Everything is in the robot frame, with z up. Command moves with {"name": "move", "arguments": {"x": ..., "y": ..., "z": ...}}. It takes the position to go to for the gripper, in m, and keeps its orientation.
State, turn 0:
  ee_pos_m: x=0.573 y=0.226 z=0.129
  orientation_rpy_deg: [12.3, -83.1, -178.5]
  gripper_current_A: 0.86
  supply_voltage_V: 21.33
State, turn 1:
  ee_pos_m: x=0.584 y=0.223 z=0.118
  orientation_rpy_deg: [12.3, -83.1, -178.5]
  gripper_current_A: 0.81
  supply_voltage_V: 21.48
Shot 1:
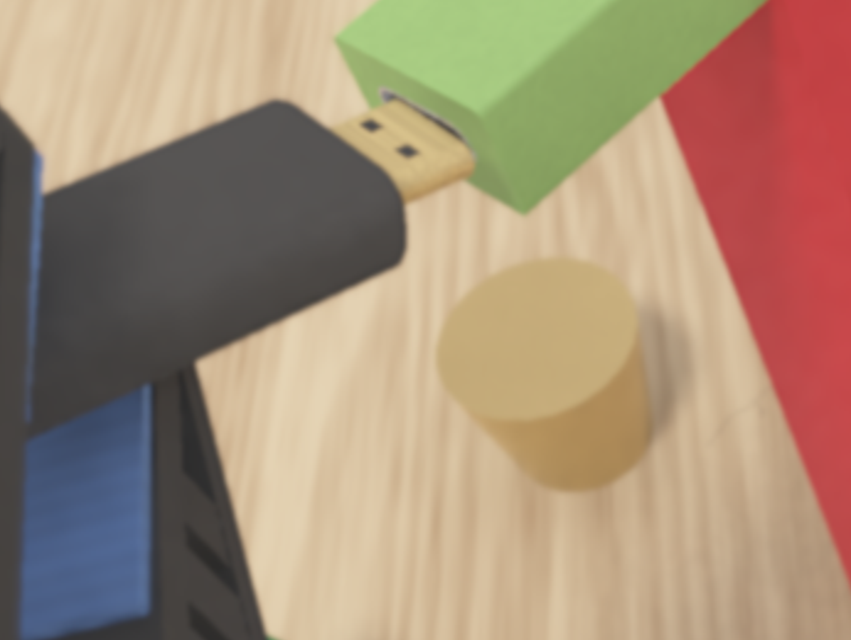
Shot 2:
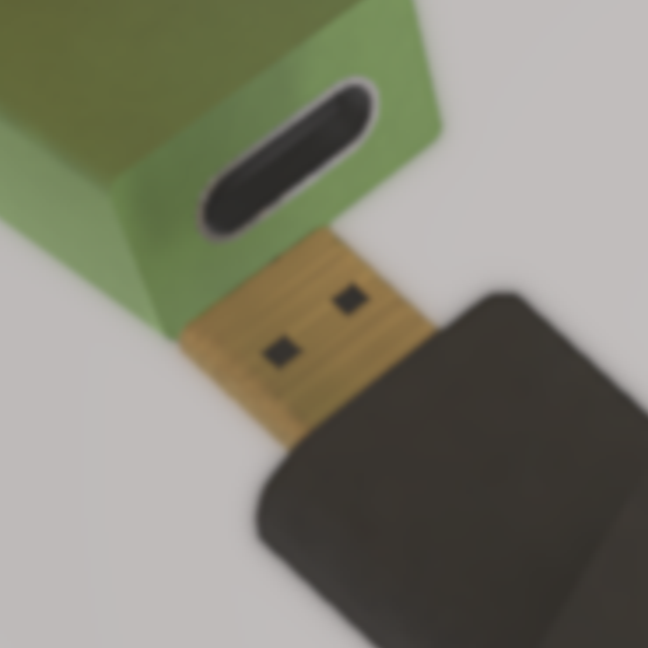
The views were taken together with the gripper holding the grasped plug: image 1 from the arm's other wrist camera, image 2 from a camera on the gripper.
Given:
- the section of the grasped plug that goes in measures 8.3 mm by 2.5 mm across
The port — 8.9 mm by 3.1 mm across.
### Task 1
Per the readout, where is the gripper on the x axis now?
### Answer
0.584
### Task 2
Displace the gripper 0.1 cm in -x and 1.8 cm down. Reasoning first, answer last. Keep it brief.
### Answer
Now at x=0.584 y=0.223 z=0.118
Move by x=-0.001 y=0.000 z=-0.018
x: 0.584 - 0.001 = 0.583
y: 0.223 + 0.000 = 0.223
z: 0.118 - 0.018 = 0.100
Answer: {"name": "move", "arguments": {"x": 0.583, "y": 0.223, "z": 0.100}}
